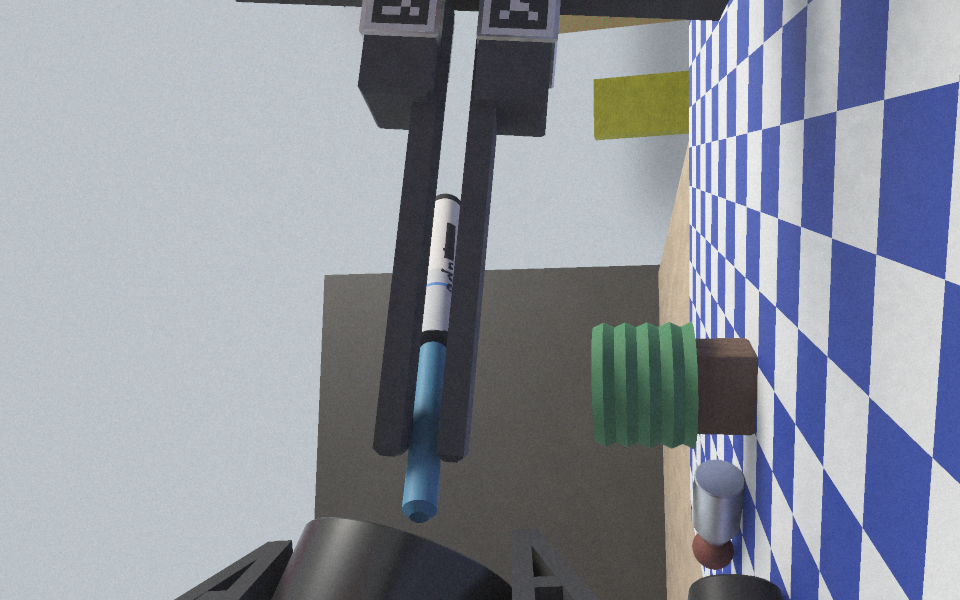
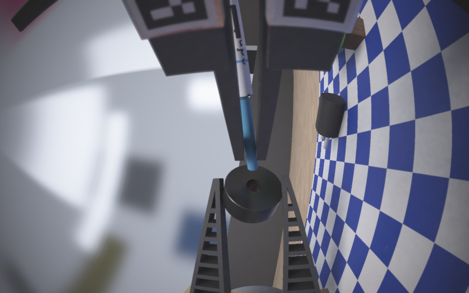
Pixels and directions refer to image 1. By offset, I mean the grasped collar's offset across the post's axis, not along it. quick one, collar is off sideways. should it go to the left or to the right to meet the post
to the right
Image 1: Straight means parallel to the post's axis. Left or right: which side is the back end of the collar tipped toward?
Left
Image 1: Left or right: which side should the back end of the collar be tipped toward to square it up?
Right
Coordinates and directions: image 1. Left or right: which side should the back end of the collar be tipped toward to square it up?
Right
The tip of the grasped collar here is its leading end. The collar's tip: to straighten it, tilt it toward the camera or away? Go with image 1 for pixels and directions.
Away, by 15°.
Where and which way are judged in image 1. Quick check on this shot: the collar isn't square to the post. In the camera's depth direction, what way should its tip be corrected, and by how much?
Away from the camera, 15°
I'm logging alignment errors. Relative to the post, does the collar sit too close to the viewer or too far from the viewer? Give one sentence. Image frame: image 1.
It sits too close to the viewer.
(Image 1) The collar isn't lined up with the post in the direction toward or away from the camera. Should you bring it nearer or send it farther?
Farther
